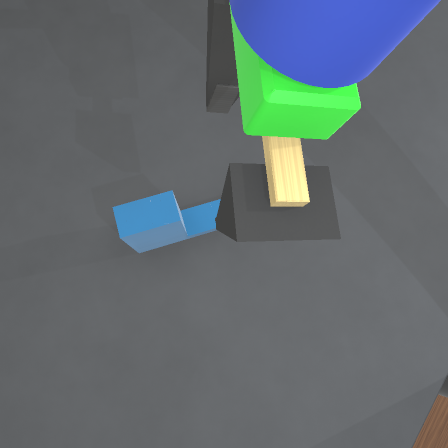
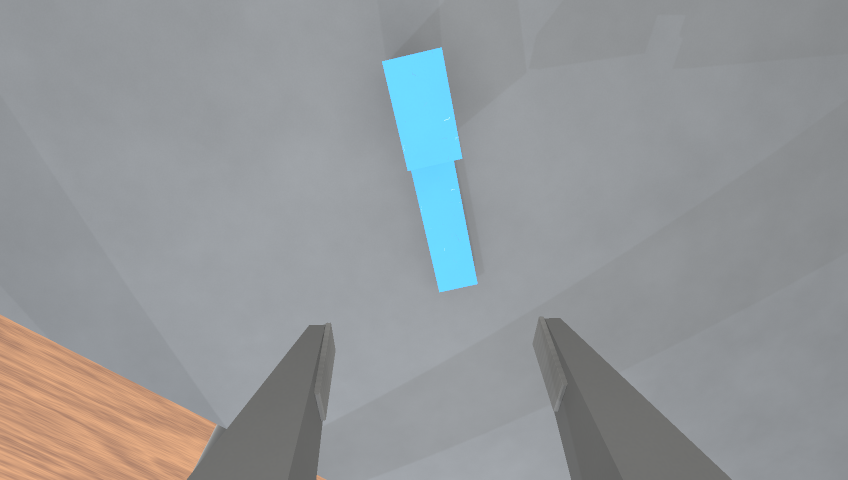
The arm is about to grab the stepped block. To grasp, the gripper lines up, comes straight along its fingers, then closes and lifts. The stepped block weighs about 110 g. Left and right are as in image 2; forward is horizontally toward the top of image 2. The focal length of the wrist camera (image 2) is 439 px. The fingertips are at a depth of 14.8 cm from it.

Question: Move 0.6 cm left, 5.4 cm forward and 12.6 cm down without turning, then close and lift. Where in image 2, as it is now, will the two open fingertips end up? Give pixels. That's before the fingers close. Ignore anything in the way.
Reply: (346, 123) and (468, 122)

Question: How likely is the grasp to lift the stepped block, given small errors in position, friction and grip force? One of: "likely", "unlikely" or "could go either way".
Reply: likely

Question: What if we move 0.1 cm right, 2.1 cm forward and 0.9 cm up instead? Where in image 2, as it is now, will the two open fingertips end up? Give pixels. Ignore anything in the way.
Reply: (327, 292) and (553, 286)

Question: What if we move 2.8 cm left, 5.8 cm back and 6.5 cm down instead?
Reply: (305, 361) and (437, 357)

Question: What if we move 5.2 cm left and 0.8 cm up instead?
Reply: (162, 355) and (382, 348)

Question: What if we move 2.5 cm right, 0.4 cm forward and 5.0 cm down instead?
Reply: (407, 261) and (560, 258)
